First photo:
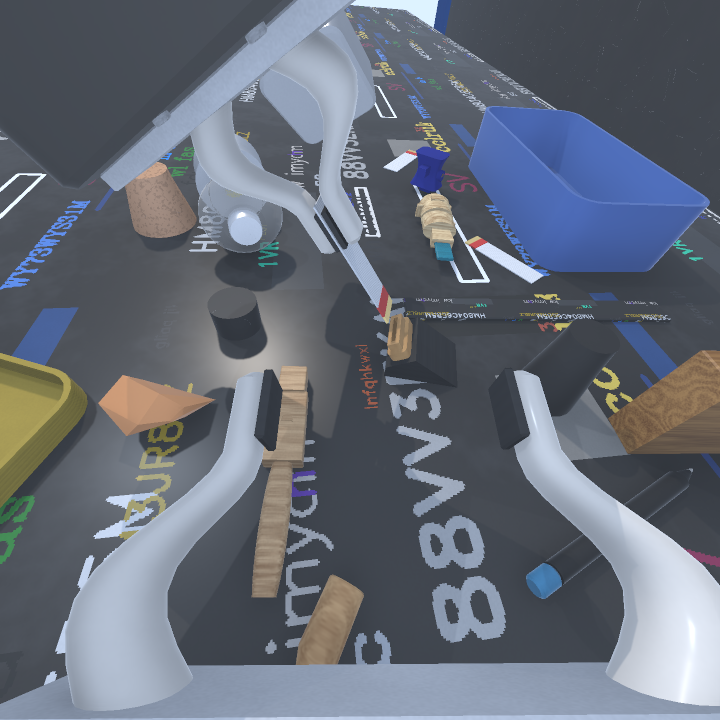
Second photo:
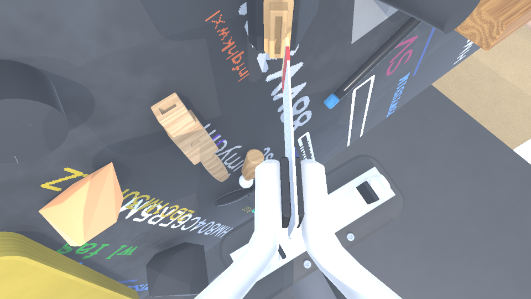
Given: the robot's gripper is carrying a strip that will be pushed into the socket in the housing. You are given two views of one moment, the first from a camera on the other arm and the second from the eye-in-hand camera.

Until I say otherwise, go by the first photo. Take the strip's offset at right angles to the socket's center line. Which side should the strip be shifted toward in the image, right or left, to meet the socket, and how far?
Left, 2.2 mm

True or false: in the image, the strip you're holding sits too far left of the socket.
False

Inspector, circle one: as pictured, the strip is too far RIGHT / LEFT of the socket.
Right
